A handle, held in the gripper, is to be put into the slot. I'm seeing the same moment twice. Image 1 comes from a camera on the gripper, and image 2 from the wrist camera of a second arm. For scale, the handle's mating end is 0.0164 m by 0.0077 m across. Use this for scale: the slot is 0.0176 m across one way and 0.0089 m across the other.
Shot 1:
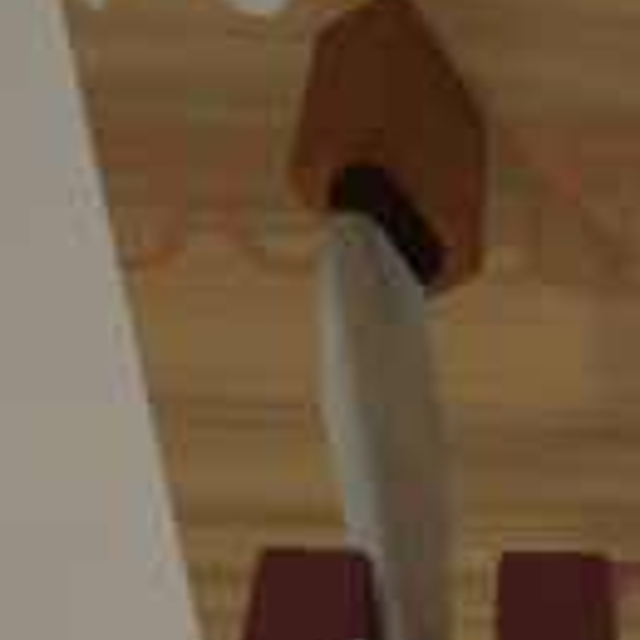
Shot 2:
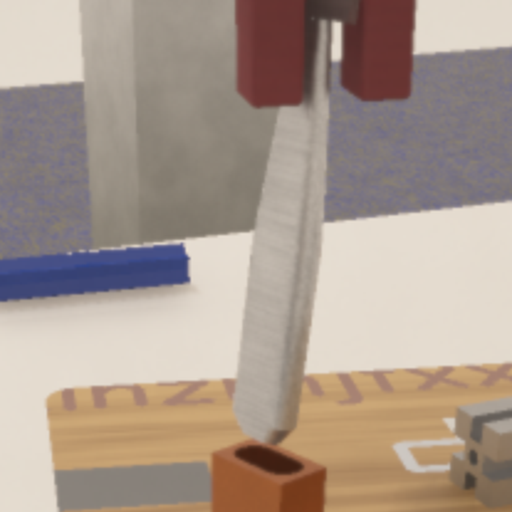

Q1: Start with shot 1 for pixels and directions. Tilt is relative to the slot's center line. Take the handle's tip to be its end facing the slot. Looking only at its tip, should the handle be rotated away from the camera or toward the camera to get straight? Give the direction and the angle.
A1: Toward the camera, 5°
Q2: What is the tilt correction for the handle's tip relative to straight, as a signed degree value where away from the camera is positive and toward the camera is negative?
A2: -5°
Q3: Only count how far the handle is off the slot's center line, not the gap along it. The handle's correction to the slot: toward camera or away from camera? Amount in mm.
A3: Toward camera, 1 mm.
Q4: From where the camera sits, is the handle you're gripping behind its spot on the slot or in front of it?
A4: Behind
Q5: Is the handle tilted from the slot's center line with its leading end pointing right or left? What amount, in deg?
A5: Left, 6°
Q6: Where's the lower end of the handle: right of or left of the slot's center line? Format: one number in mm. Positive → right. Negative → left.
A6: -1
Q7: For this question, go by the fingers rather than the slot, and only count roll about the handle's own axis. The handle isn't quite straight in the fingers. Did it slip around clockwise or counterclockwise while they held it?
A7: It slipped around counterclockwise, 29 degrees.
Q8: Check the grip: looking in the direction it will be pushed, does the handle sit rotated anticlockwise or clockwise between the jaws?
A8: It sits rotated anticlockwise between the jaws.
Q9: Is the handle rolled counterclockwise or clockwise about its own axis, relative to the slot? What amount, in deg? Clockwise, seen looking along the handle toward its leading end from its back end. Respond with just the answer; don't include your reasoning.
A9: Clockwise, 2°
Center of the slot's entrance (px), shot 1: (387, 227)
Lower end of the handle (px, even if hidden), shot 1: (370, 257)
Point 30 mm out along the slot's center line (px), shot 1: (369, 383)
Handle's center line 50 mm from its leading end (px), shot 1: (397, 524)
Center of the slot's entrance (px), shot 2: (268, 459)
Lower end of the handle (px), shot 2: (261, 437)
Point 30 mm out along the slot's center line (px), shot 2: (271, 313)
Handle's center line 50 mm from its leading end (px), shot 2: (296, 170)
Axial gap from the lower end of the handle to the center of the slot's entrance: 5 mm
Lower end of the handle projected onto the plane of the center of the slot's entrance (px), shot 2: (261, 461)
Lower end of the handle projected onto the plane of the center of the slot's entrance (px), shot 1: (373, 233)
